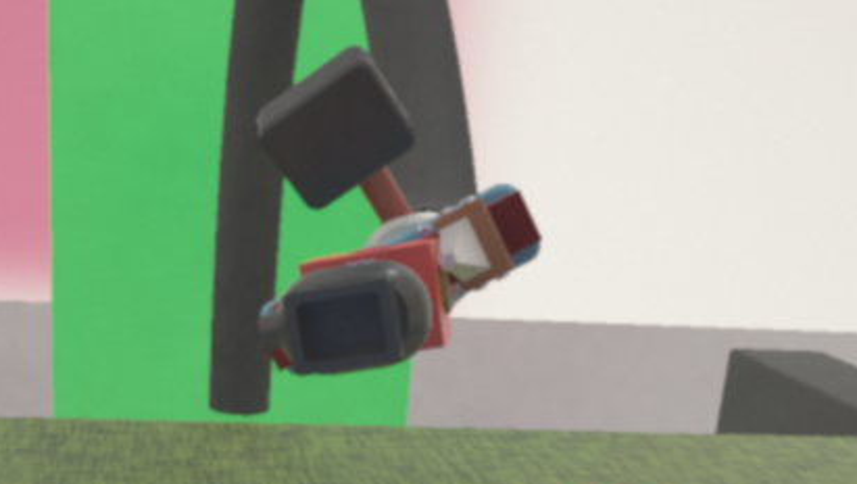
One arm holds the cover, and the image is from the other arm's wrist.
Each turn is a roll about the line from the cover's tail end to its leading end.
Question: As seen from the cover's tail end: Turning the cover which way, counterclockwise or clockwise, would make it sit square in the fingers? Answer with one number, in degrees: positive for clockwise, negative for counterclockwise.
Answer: 17.5
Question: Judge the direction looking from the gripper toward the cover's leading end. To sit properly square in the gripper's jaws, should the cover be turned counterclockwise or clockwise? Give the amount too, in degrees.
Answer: clockwise, 17.5 degrees
